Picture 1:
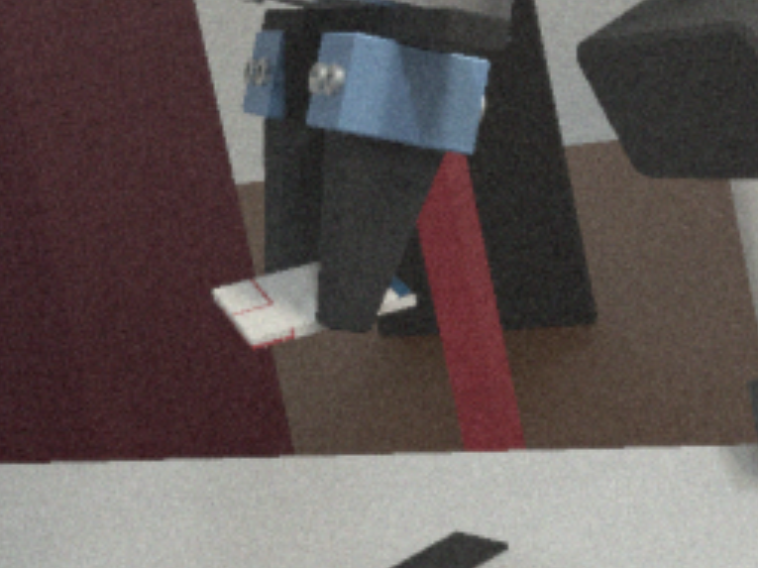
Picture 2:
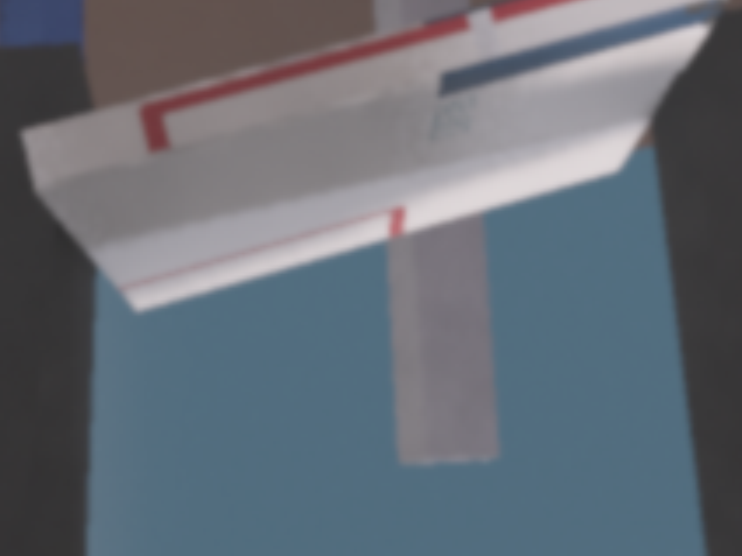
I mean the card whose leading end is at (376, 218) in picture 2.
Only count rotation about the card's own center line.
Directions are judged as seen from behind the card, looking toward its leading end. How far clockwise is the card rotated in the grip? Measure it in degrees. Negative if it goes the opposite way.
-13.0

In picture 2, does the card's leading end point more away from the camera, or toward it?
away

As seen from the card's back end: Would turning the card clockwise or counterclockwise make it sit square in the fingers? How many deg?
clockwise, 13.0°

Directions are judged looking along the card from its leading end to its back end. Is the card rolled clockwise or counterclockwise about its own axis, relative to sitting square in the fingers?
clockwise
